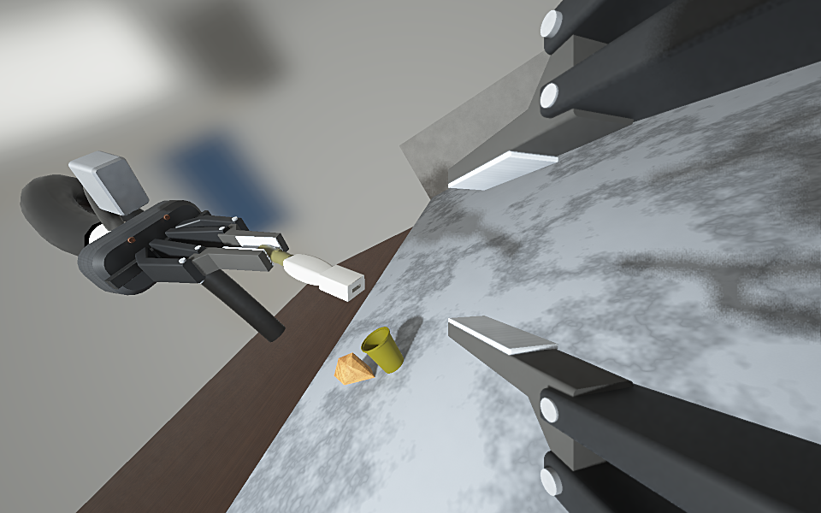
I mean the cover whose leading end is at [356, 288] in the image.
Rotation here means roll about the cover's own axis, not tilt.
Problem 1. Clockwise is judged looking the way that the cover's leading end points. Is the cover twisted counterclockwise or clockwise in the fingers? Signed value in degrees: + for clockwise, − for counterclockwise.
-16
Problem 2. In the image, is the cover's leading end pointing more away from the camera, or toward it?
toward
